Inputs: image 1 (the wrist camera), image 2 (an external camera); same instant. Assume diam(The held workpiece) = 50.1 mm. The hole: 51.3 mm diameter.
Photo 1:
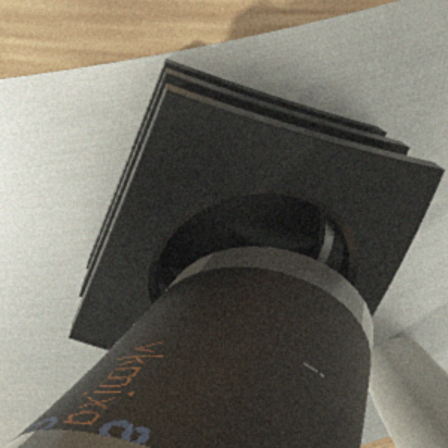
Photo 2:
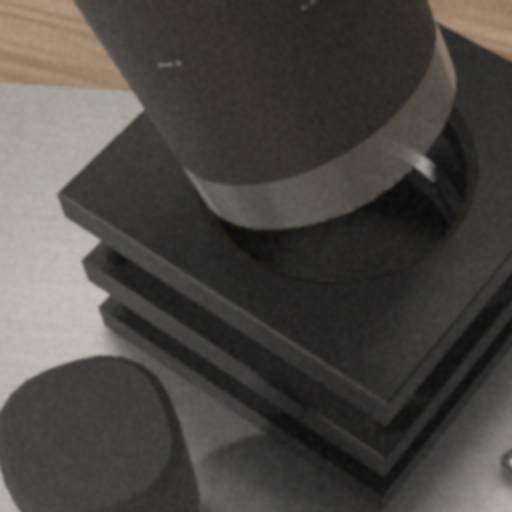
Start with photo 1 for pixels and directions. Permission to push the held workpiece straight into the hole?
Not yet. Swing the held workpiece's back end 22 degrees to the right and 10 degrees away from the viewer, pivoting on its leading end. Move the held workpiece 1.5 mm to the right and 5.1 mm toward the viewer. Then push it straight in.
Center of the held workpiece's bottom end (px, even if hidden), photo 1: (266, 330)
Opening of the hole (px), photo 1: (256, 281)
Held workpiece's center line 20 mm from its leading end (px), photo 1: (243, 379)
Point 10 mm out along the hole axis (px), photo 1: (263, 302)
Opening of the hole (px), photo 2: (336, 165)
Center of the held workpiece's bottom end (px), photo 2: (326, 131)
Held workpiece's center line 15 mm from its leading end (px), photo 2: (291, 65)
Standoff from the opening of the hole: 15.2 mm
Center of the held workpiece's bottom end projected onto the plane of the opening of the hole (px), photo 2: (328, 186)
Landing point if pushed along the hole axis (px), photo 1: (255, 296)
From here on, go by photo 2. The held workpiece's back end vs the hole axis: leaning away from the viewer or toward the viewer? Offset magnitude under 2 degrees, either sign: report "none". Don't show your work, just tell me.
Away
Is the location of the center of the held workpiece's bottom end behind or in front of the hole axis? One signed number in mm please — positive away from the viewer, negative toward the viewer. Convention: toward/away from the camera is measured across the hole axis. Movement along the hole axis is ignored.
-5.0
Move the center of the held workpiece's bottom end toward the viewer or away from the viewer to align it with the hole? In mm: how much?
Away, 5.0 mm
